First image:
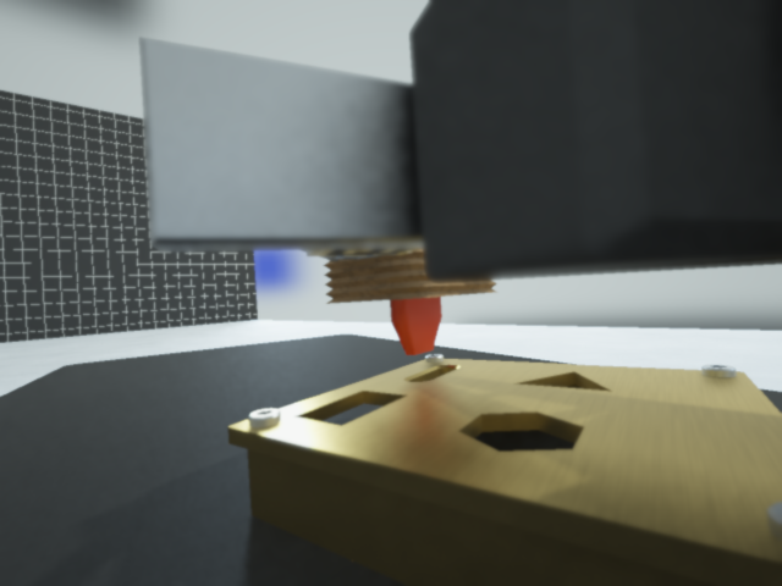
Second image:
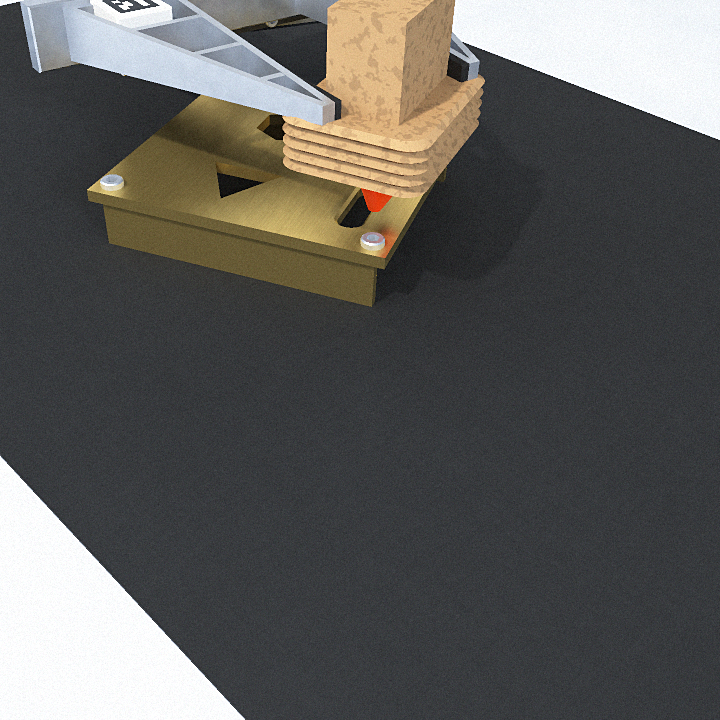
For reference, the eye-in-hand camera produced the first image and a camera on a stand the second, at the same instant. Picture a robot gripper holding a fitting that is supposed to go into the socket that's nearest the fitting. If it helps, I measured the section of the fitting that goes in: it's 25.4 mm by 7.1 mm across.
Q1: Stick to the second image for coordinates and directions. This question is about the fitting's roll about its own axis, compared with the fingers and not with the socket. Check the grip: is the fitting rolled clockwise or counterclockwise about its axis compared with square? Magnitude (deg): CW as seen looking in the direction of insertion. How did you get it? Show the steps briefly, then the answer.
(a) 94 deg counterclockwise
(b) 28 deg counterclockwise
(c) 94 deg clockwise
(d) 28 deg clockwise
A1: Across its bottom, its midline runs from x=375, y=199 to x=387, y=202
Square in the fingers, that would run from x=377, y=198 to x=385, y=203
So it's rolled about 28° counterclockwise
So: b
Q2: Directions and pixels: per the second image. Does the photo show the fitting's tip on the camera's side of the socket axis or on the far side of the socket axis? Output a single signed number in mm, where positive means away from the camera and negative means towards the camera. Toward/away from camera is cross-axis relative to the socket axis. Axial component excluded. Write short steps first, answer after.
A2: The second image: bottom at x=381, y=201, socket at x=360, y=204
The first image: bottom at x=420, y=352, socket at x=433, y=372
Let g be the gap along the axis, d the offset away from the second image's camera, and s the offset to the right in the second image
s ≈ 6.0 mm
In the second image it looks 1.3 mm out along the axis: 0.87 g + 0.5 d - 0.01 s = 1.3
In the first image it looks 7.1 mm out along the axis: 0.98 g - 0.19 d + 0.04 s = 7.1
Solving: g = 5.6 mm, d = -7.1 mm
So: -7.1
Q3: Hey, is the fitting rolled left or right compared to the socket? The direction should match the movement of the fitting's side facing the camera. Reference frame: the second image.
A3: left
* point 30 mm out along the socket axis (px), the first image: x=427, y=281
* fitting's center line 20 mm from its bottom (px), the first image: x=416, y=295
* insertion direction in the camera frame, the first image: [0.07, 1.00, -0.01]
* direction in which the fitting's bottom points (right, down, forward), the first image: [0.07, 1.00, -0.01]
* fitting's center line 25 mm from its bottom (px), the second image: x=386, y=120
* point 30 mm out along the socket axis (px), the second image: x=365, y=110
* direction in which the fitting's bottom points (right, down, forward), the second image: [-0.04, 0.76, 0.65]
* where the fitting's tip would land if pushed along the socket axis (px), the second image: x=379, y=217
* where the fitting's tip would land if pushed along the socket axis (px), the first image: x=421, y=368
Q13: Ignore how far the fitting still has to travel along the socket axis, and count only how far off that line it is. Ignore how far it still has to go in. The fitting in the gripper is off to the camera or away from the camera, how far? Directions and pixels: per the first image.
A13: Away from the camera, 8.3 mm.
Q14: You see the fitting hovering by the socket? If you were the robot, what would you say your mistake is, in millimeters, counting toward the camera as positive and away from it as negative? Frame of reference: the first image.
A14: -8.3 mm
